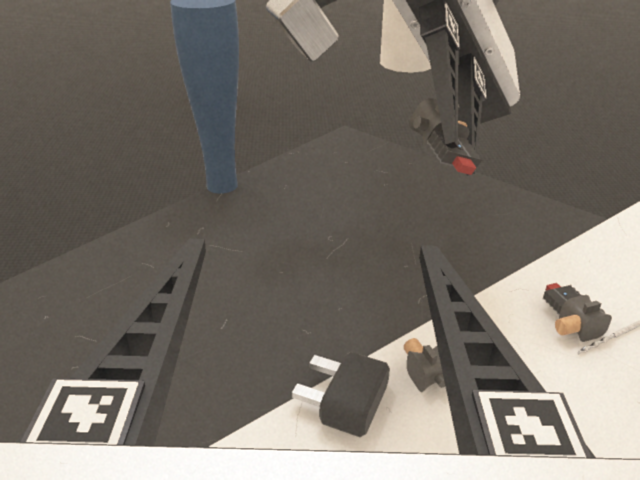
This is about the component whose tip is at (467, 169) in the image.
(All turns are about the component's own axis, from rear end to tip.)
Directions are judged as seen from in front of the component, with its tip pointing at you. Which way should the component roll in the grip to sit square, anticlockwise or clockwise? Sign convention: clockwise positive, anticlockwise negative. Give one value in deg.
30.5

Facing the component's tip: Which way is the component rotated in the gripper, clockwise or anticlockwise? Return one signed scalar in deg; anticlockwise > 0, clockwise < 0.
30.5

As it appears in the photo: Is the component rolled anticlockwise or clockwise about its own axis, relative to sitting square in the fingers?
Anticlockwise
